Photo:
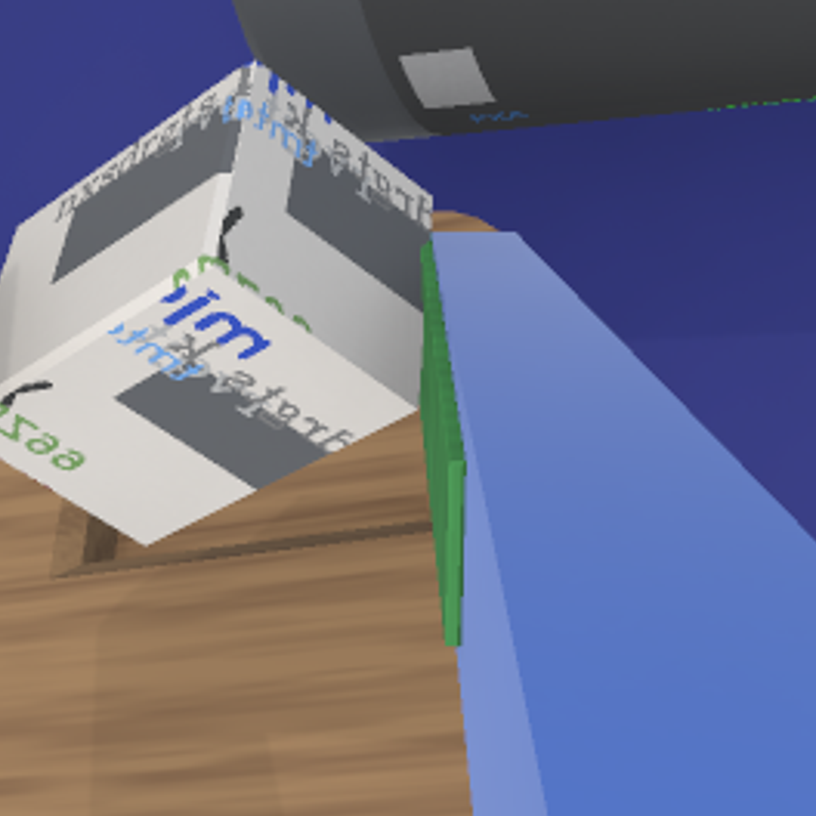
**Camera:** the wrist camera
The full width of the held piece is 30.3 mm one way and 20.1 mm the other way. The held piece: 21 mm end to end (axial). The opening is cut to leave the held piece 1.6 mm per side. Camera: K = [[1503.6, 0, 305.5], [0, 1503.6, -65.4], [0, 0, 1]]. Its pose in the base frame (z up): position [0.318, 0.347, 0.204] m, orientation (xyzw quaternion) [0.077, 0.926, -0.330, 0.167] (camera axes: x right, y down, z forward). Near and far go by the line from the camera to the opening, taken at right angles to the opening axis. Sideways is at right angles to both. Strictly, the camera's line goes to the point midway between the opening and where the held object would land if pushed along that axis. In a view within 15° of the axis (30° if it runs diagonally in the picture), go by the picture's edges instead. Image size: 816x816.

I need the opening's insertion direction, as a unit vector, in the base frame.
[0.00, 0.13, -0.99]

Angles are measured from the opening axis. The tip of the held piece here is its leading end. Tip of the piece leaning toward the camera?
Yes

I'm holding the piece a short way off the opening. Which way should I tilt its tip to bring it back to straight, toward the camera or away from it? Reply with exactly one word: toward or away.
away

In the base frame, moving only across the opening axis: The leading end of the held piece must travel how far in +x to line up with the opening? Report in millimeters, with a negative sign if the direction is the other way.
11.8

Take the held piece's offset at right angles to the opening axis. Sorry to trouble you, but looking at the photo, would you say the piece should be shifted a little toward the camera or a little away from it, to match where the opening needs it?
away

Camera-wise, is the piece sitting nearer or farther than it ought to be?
nearer

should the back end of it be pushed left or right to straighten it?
right

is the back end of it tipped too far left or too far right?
left

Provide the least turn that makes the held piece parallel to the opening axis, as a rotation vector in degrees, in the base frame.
[-9, -25, -3]

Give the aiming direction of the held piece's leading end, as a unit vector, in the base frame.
[-0.42, 0.26, -0.87]

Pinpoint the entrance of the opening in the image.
(248, 411)

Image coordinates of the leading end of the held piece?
(295, 375)

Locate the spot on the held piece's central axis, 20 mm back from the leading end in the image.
(106, 245)

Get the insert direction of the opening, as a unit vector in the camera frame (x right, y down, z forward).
[0.36, 0.68, 0.64]

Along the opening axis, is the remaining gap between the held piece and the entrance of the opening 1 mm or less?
No

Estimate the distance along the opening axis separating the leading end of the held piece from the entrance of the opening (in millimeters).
17.7 mm

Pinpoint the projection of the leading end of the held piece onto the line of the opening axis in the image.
(170, 314)

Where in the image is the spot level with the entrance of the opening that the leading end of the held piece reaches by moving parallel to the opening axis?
(367, 473)

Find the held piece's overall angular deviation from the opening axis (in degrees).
27 degrees
